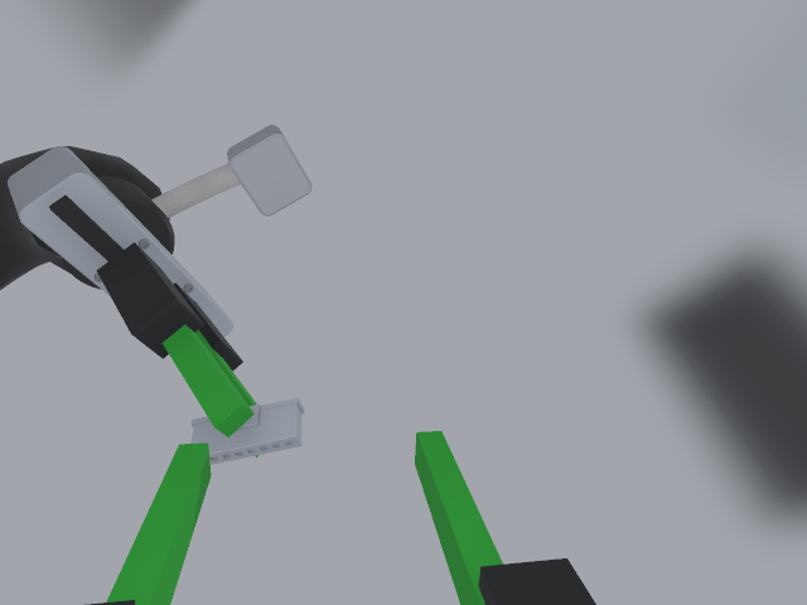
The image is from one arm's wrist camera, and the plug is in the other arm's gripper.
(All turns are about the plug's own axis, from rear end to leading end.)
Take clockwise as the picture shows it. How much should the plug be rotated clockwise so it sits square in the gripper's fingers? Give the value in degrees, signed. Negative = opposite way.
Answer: -10.6
